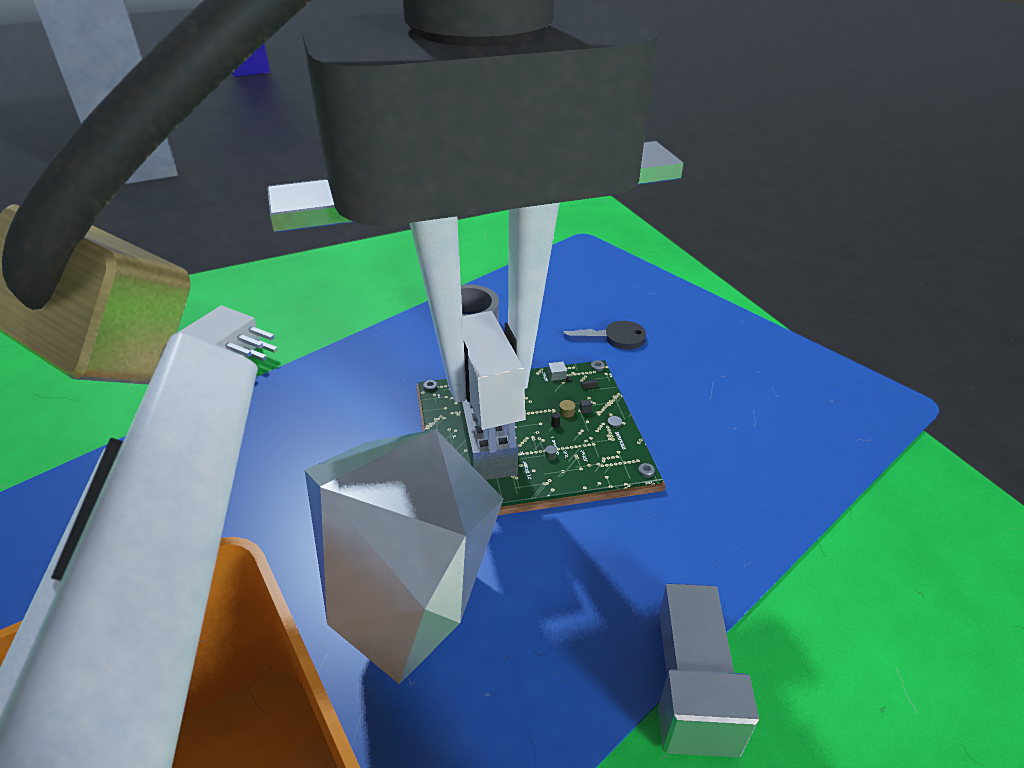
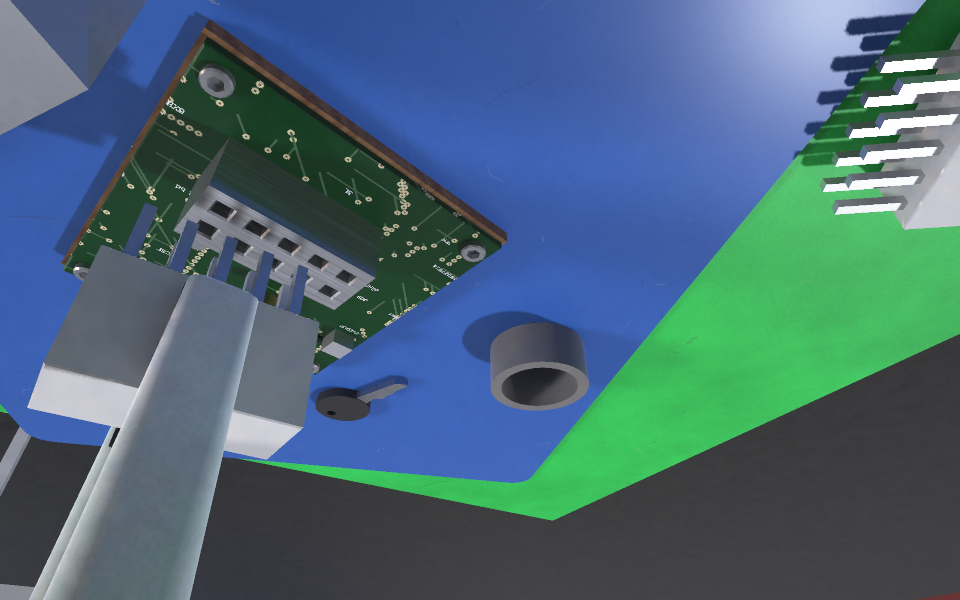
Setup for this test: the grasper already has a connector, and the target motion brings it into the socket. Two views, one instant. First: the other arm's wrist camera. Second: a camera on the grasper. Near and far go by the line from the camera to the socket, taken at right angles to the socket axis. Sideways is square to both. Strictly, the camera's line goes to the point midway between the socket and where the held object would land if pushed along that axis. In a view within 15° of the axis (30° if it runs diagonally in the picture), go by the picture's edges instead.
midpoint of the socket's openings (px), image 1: [487, 415]
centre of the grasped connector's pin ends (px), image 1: [491, 422]
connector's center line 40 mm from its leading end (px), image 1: [485, 342]
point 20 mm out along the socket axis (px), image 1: [486, 379]
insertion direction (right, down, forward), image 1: [0.00, 0.77, 0.64]
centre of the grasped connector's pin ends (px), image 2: [224, 251]
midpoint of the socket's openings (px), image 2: [279, 255]
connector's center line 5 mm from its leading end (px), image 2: [218, 268]
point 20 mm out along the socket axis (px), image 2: [259, 324]
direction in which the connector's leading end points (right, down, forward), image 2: [-0.05, -0.79, 0.62]
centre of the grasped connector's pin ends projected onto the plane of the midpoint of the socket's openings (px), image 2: [232, 230]
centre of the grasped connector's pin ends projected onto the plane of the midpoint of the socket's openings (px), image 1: [491, 434]

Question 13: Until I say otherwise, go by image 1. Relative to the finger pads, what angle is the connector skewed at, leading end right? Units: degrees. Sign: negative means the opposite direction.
1.7

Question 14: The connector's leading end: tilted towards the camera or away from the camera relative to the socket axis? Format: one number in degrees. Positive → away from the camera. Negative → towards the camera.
-1.6

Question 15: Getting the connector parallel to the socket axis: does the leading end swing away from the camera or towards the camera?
away

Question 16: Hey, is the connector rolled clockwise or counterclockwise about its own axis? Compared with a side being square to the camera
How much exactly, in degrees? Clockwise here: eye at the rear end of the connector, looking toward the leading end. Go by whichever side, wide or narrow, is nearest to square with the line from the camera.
counterclockwise, 13.2°

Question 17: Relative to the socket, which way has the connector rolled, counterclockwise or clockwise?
counterclockwise

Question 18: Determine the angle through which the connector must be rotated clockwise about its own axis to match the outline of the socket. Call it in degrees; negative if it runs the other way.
6.3

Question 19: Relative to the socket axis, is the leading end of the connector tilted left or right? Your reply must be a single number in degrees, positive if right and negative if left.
2.2

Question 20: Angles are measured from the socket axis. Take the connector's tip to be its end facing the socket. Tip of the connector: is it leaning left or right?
Right.

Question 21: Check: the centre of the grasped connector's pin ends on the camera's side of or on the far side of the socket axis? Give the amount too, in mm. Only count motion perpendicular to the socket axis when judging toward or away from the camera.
camera's side, 11.7 mm

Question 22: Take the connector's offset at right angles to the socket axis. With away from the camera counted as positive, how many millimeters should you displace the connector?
11.7 mm

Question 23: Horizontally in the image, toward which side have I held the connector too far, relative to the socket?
The right.

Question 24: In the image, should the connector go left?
Yes

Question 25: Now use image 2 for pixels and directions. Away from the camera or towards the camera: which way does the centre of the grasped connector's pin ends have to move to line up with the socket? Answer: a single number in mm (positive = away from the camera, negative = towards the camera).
3.4

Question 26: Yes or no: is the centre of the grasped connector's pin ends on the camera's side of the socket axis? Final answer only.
yes
